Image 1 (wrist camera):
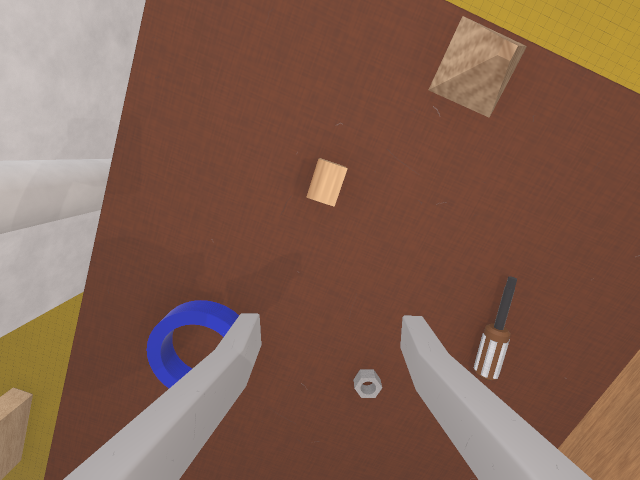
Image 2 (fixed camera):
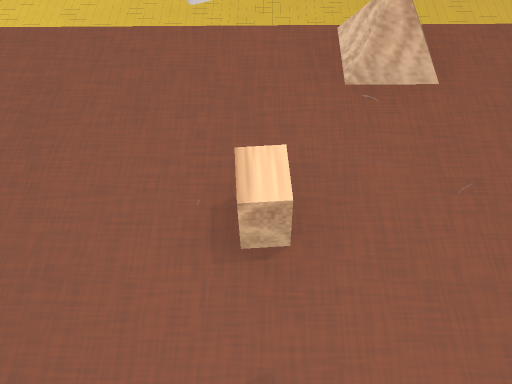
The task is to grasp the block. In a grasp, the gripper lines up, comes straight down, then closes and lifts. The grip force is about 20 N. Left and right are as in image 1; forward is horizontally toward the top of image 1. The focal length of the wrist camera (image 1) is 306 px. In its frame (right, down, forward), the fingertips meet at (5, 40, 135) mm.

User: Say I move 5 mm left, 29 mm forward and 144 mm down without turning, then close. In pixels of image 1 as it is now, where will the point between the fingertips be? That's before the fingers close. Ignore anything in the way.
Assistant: (325, 209)

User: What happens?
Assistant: A finger catches its edge, and pushes it aside.
